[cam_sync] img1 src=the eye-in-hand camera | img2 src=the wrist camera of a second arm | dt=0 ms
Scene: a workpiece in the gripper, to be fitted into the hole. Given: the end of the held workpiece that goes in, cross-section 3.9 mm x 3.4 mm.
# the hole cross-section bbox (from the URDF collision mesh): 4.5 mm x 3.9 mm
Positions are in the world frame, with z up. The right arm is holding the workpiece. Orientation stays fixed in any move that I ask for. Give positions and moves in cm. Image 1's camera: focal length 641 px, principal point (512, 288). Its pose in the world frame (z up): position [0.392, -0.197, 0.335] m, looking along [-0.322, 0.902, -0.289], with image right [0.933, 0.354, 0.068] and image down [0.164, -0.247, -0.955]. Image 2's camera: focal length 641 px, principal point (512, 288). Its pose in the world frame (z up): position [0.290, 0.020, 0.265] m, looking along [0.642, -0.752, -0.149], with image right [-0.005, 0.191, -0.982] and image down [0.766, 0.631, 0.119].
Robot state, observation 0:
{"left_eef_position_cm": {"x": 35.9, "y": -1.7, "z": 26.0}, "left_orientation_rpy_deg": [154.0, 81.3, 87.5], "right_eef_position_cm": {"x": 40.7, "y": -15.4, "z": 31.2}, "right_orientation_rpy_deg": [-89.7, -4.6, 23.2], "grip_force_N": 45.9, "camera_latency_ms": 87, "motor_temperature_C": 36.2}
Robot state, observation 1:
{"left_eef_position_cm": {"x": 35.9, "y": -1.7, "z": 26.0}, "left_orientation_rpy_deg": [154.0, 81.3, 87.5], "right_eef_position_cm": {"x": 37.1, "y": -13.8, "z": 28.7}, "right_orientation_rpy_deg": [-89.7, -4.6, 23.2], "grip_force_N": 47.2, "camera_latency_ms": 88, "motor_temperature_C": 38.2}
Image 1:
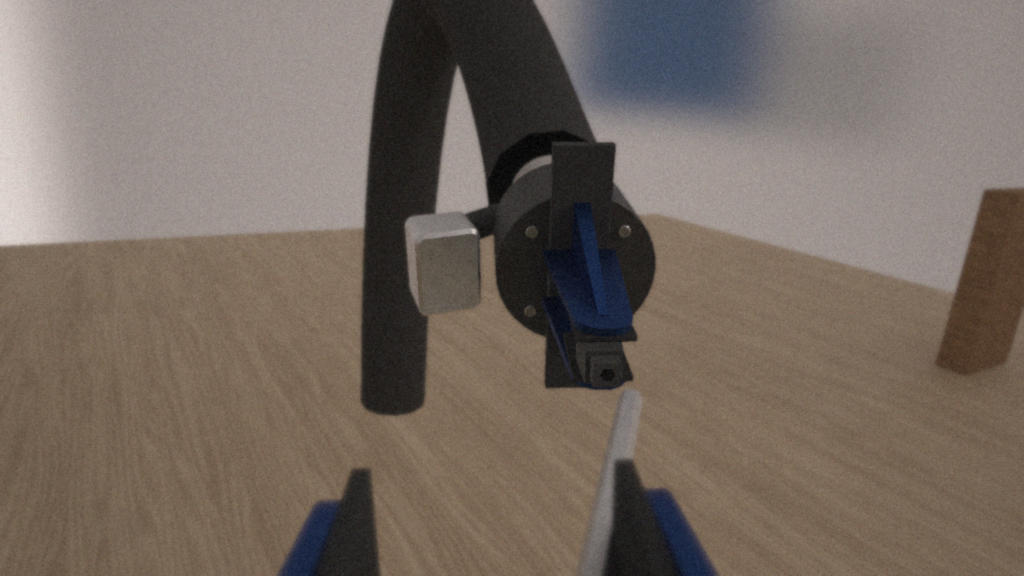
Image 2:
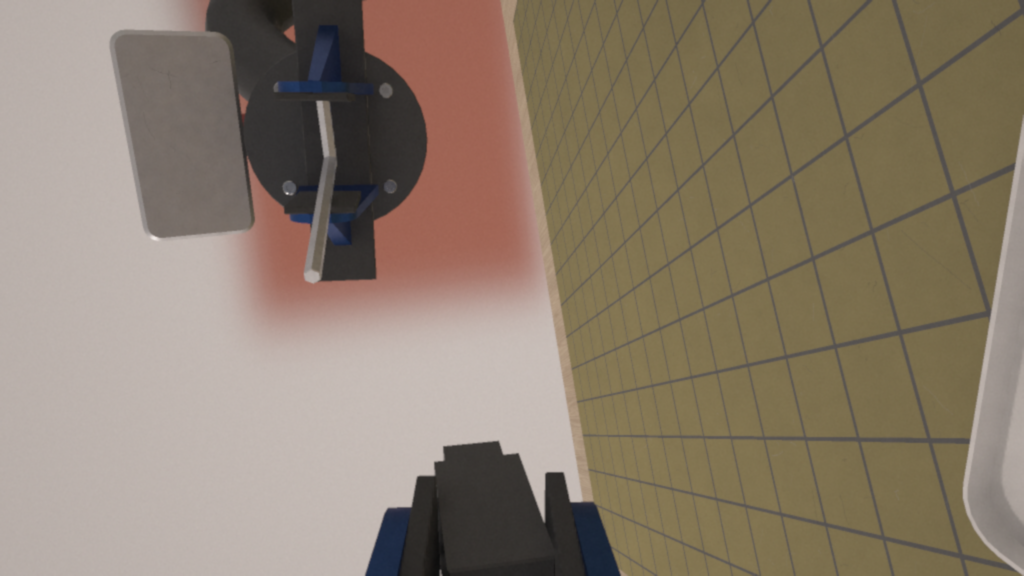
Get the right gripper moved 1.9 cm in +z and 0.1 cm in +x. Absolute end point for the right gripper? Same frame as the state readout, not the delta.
{"x": 37.2, "y": -13.8, "z": 30.6}
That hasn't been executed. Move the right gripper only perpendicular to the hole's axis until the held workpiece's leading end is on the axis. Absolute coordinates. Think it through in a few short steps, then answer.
Now at {"x": 37.1, "y": -13.8, "z": 28.7}
Move by {"x": 1.1, "y": 0.4, "z": -2.6}
x: 37.1 + 1.1 = 38.2
y: -13.8 + 0.4 = -13.4
z: 28.7 - 2.6 = 26.1
Final answer: {"x": 38.2, "y": -13.4, "z": 26.1}
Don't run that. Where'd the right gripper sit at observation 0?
{"x": 40.7, "y": -15.4, "z": 31.2}
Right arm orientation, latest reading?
[-89.7, -4.6, 23.2]
